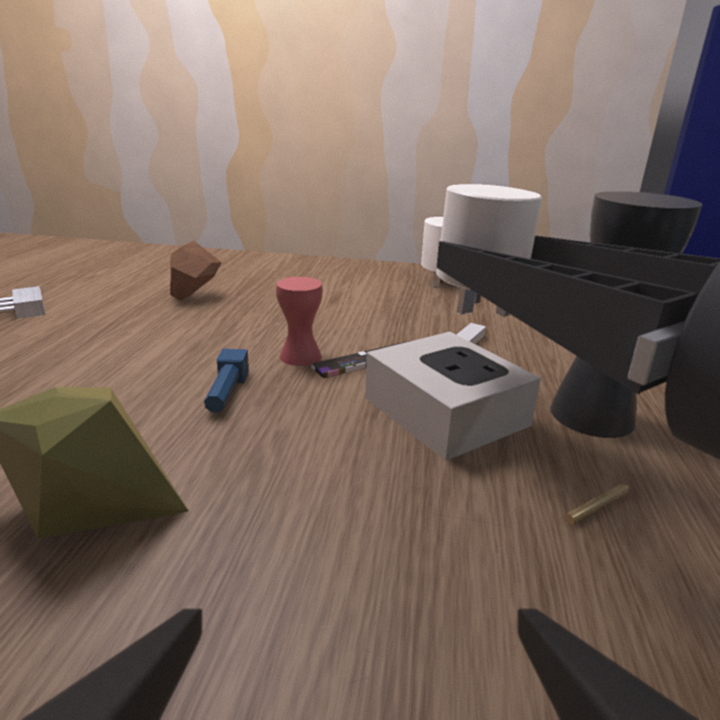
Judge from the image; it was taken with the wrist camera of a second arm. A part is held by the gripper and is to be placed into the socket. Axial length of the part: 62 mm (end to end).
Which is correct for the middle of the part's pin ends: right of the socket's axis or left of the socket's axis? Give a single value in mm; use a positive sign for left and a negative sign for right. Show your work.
Bottom at [474, 311], socket at [463, 364]
Gap along the axis ≈ 33.7 mm
Pushed straight in, it lands at [467, 367]
Its miss has a component of 4.3 px right
Scale that way ≈ 1.8 px/mm
Offset = 4.3 / 1.8 = 2.4 mm
=> -2.4
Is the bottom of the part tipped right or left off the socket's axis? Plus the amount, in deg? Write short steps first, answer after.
Bottom at [474, 311]
50 mm back along its center line: [489, 216]
If it were straight, that would be at [487, 216]
The difference has a component of 2.7 px right
At about 2.05 px/mm, that's 2.7 / 2.05 = 1.3 mm
Its tail end leans asin(1.3 / 50) = 1° that way, so its bottom points left
=> 1° left
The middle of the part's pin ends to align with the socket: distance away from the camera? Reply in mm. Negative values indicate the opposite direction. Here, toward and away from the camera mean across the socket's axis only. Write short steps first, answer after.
Bottom at [474, 311], socket at [463, 364]
Gap along the axis ≈ 33.7 mm
Pushed straight in, it lands at [467, 367]
Its miss has a component of 1.8 px closer to the camera
Scale that way ≈ 0.76 px/mm
Offset = 1.8 / 0.76 = 2.4 mm
=> 2.4
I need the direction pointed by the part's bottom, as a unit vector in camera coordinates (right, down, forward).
[-0.06, 0.90, 0.43]
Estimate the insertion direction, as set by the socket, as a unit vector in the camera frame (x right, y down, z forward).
[-0.03, 0.90, 0.44]
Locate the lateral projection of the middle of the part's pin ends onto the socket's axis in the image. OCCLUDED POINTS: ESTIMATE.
[470, 309]
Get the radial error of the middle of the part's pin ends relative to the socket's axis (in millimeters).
3.4
